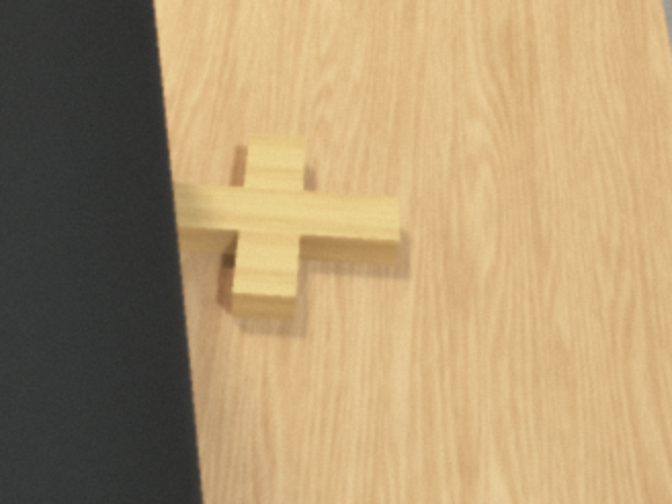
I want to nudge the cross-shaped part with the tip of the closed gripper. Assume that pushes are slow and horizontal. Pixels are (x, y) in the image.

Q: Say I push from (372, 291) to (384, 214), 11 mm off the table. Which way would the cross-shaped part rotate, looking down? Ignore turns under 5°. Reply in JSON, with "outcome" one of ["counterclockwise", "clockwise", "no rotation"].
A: {"outcome": "counterclockwise"}
